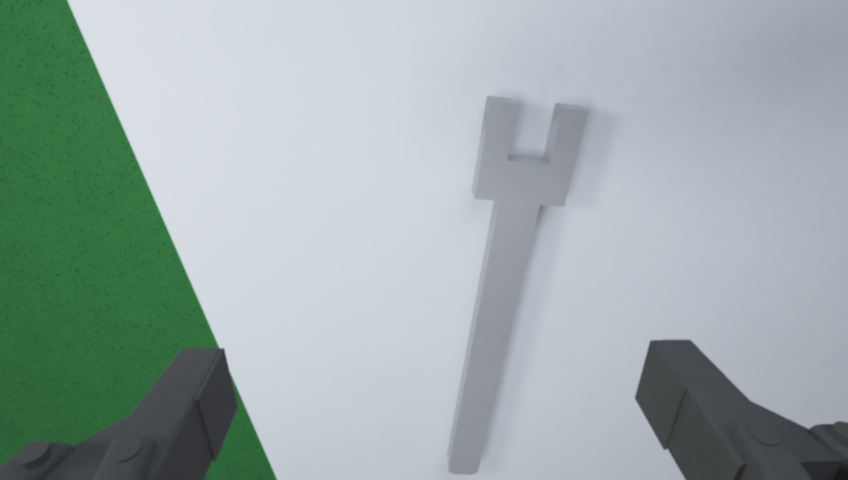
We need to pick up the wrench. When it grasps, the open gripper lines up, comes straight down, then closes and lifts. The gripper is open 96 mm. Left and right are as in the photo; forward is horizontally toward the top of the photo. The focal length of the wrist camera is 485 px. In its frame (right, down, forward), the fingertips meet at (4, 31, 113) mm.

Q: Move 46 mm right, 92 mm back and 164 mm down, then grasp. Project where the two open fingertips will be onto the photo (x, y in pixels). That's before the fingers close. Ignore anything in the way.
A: (417, 302) and (571, 300)

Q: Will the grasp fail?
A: No.

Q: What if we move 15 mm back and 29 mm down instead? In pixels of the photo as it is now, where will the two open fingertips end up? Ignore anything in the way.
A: (271, 347) and (590, 341)

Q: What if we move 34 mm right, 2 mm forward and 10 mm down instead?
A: (379, 338) and (755, 332)
